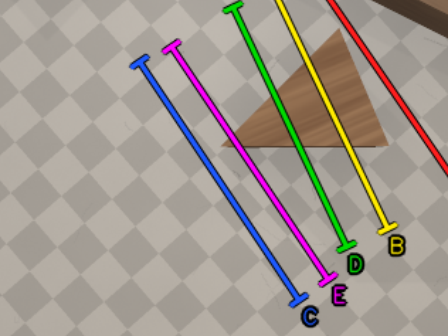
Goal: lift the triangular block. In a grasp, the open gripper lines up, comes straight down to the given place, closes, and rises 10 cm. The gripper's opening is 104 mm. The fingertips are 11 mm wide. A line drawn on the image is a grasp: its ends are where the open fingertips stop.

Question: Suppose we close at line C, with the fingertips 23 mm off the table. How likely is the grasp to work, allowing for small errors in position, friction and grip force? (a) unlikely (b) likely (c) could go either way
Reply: a
